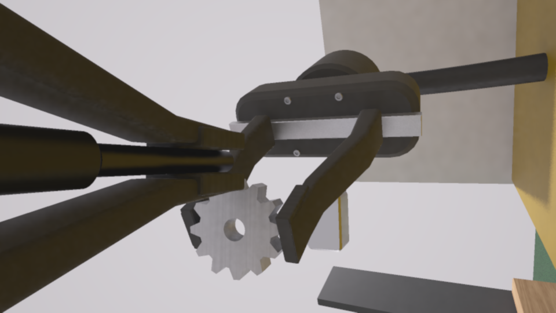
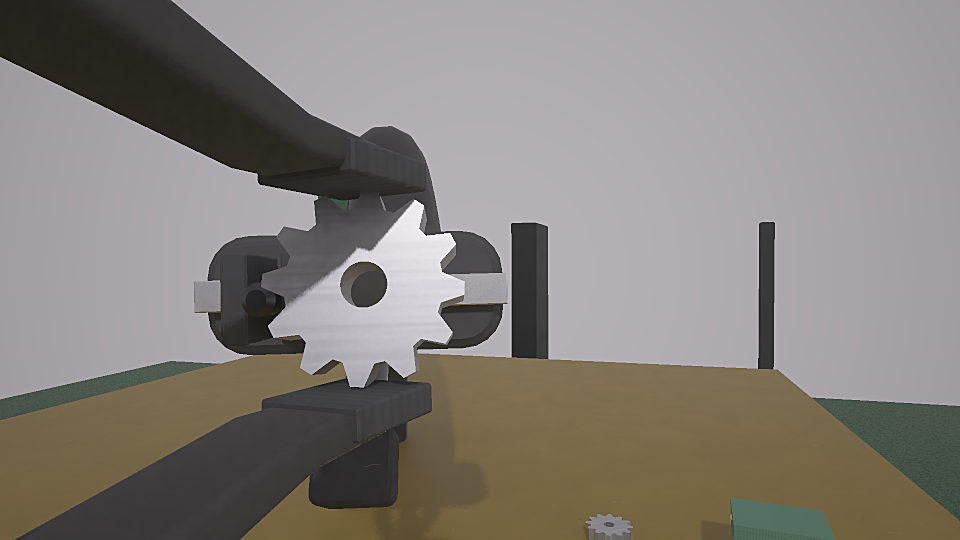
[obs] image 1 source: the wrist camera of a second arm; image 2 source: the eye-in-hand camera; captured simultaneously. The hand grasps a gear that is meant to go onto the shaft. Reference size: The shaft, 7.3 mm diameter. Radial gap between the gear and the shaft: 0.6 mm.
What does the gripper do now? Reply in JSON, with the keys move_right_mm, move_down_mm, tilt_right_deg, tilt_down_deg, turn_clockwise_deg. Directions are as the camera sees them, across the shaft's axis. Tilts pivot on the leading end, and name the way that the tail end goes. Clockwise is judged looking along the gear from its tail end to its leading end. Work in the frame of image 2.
{"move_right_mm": -25.4, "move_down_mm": 1.7, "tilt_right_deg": 0, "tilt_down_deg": 8, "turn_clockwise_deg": 0}
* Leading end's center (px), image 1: (234, 229)
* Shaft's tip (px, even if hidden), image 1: (227, 161)
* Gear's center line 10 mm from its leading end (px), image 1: (244, 224)
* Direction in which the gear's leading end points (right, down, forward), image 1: [-0.28, -0.02, -0.96]
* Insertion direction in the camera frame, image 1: [-0.41, -0.02, -0.91]
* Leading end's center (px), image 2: (372, 291)
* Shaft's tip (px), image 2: (255, 299)
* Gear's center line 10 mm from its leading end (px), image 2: (364, 284)
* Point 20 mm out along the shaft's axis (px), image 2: (215, 302)
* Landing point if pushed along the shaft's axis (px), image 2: (376, 291)
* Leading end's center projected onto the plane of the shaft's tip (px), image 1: (224, 233)
